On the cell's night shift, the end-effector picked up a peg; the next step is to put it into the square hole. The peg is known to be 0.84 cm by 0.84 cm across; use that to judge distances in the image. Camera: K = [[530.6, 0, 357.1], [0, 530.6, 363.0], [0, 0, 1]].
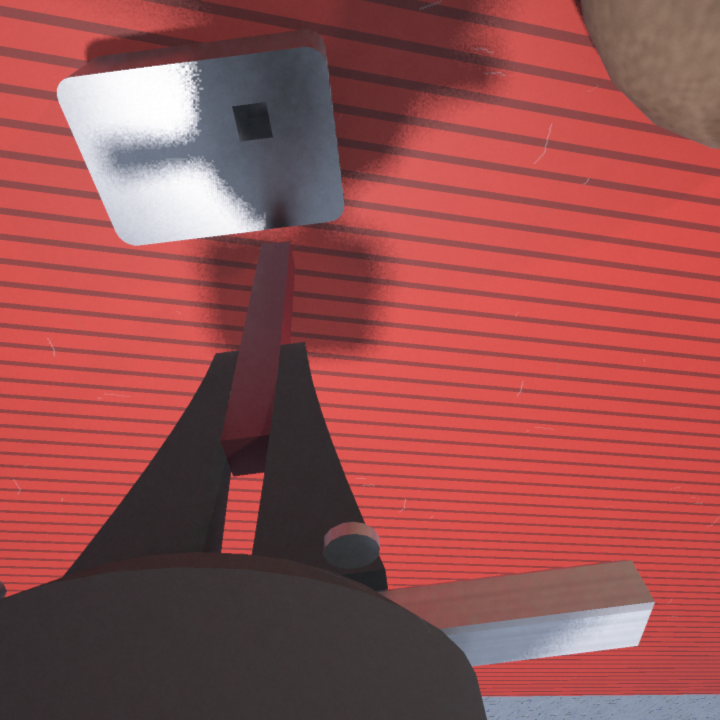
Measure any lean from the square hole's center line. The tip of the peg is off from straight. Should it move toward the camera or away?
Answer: toward
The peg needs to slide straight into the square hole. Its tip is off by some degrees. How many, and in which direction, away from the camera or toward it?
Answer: 6 degrees, away from the camera.
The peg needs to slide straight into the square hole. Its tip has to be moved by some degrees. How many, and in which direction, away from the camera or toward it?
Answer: 6 degrees, toward the camera.
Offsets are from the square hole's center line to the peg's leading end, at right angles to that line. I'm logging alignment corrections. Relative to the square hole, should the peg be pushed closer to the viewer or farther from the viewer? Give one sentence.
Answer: It should be pushed closer to the viewer.
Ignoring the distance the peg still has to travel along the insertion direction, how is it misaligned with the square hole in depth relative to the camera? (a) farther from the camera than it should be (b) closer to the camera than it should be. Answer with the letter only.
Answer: a
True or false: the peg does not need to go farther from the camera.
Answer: True
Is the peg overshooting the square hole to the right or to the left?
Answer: right
